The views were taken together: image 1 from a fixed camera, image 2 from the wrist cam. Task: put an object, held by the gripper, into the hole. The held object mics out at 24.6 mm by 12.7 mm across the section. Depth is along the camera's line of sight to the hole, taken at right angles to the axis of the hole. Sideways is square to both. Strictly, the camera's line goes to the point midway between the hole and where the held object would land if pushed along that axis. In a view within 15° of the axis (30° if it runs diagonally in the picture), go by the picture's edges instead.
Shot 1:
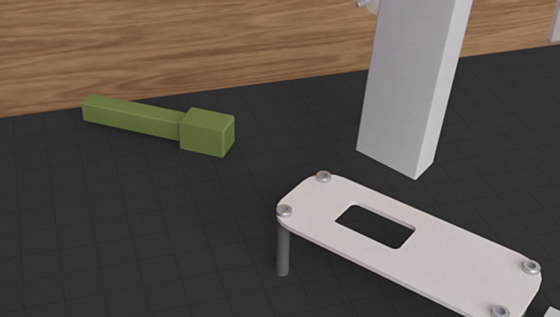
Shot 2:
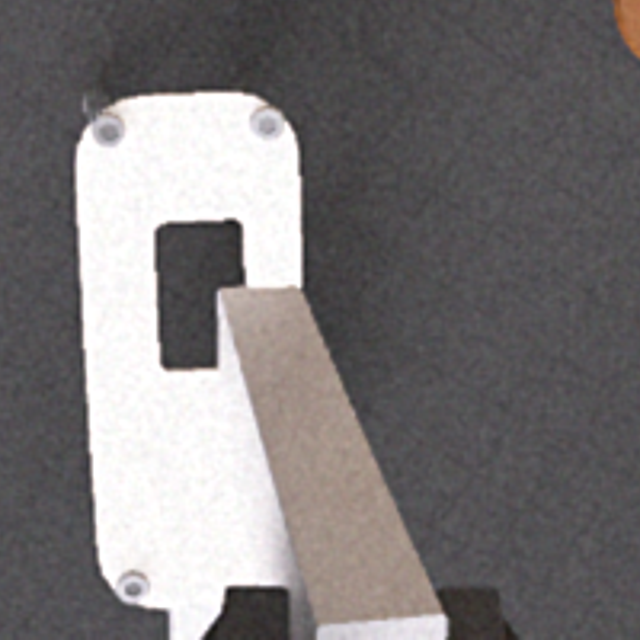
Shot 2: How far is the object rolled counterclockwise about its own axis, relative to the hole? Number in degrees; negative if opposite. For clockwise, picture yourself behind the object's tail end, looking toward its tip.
-1
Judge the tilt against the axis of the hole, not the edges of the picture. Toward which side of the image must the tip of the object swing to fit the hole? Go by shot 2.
Left
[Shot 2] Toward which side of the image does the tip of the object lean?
Right
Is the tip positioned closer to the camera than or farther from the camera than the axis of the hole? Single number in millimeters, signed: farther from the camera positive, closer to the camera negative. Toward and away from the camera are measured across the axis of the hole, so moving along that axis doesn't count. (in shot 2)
3.8
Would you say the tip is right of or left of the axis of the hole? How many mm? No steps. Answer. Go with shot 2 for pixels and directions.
Right, 3.6 mm
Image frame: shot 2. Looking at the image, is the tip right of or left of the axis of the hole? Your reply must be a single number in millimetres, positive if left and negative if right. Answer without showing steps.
-3.6
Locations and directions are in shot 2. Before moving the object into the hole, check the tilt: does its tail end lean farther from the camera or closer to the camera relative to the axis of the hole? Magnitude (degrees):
Farther, 3°
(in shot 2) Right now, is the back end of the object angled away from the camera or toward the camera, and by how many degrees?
Away from the camera, 3 degrees
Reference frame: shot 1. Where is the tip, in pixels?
(394, 155)
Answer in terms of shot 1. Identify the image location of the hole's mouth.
(374, 224)
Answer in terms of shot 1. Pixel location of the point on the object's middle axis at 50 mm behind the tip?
(418, 33)
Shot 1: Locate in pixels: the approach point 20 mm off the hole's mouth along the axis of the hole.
(379, 181)
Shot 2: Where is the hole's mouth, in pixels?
(202, 296)
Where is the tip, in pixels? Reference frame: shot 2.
(259, 358)
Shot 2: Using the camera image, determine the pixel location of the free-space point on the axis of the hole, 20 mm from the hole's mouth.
(219, 331)
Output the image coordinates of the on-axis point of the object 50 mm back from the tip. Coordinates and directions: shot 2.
(308, 510)
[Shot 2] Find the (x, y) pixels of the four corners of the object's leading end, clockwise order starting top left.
(218, 287), (300, 285), (299, 425), (219, 429)
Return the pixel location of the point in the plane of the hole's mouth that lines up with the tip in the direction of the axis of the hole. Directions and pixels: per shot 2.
(229, 305)
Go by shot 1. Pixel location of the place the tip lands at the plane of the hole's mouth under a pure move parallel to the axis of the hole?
(385, 219)
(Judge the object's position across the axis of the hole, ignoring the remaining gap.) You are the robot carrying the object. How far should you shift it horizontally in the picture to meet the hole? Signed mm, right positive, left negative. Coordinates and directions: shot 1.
-3.8 mm
